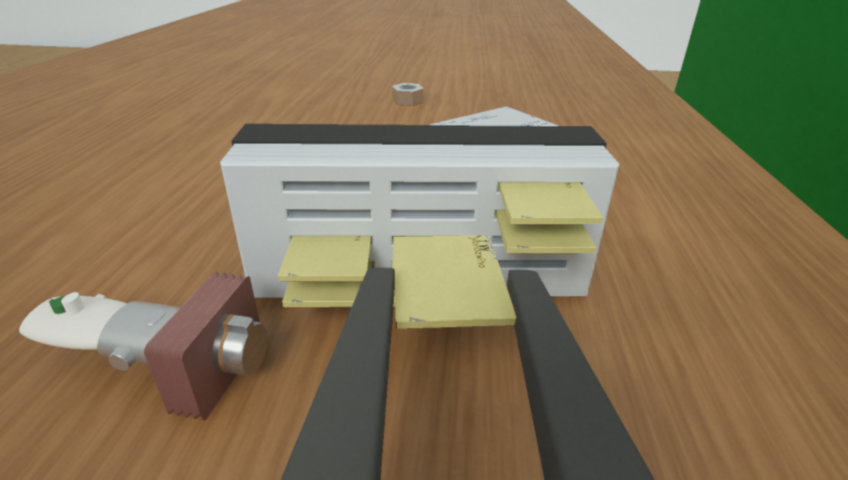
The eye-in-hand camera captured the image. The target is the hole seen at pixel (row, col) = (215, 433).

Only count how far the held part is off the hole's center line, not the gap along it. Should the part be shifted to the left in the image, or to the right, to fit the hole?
It should be shifted to the left.
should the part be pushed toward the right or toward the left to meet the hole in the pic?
toward the left
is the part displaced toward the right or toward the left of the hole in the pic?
toward the right
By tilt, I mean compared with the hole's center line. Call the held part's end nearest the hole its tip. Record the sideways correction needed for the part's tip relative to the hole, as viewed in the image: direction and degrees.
Right, 2°
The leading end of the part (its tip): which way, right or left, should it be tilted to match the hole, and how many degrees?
Right, 2°
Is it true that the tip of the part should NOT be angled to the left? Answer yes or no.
yes
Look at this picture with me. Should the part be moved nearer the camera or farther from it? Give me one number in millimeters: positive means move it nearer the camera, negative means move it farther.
-6 mm
